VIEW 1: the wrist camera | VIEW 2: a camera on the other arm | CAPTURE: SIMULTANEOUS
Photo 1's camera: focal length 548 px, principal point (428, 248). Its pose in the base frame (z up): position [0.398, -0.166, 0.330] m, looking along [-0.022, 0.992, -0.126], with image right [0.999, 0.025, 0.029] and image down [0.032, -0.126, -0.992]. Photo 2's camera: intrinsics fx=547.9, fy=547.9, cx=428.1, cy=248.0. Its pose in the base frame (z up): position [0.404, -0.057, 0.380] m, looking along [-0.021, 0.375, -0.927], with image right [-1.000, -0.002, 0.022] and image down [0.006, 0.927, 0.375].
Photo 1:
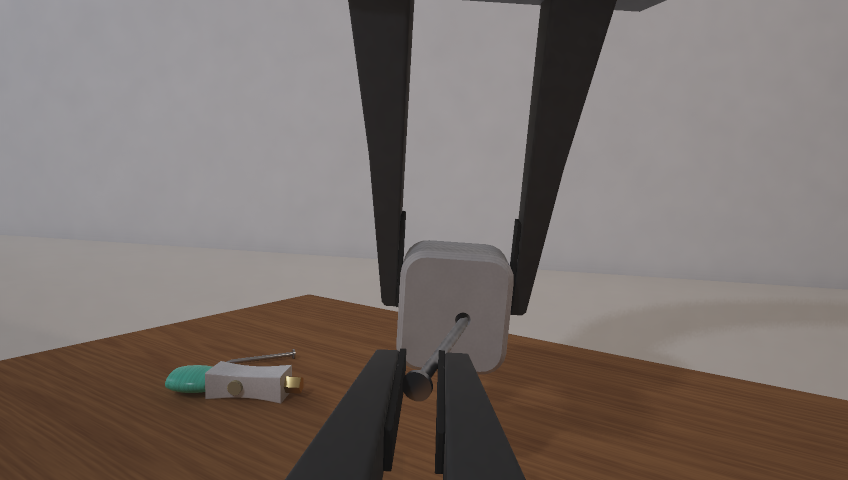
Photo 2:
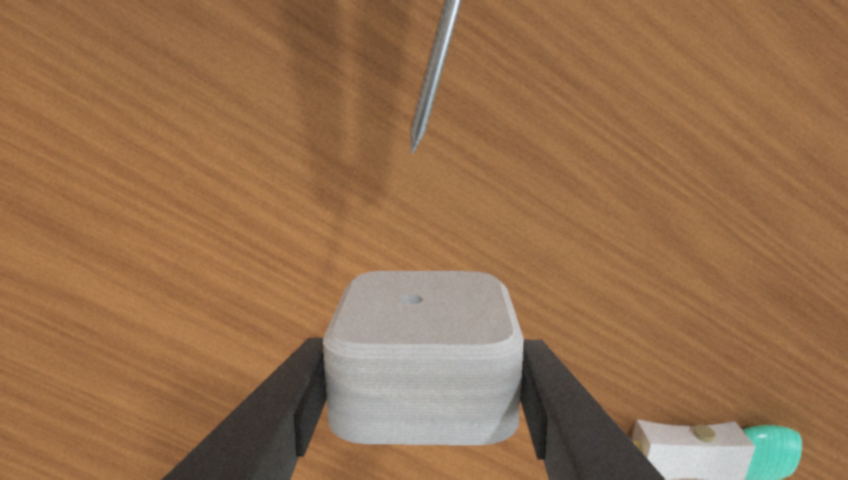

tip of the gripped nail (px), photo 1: (466, 318)
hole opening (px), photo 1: (462, 320)
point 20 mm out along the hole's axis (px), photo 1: (465, 346)
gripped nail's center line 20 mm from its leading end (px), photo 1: (443, 349)
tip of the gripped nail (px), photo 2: (411, 153)
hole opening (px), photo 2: (410, 299)
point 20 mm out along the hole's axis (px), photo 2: (409, 192)
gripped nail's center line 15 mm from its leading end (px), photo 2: (438, 52)
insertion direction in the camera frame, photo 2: [0.00, 0.96, 0.30]
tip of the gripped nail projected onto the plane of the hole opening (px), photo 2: (413, 323)
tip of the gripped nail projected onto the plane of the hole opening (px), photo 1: (462, 285)
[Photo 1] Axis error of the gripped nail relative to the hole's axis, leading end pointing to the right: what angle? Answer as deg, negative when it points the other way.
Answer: 16
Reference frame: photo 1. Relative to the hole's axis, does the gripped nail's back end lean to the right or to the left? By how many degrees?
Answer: 16° left
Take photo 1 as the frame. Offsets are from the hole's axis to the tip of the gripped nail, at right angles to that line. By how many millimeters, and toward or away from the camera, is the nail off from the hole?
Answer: 10.4 mm toward the camera.
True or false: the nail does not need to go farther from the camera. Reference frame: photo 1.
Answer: False
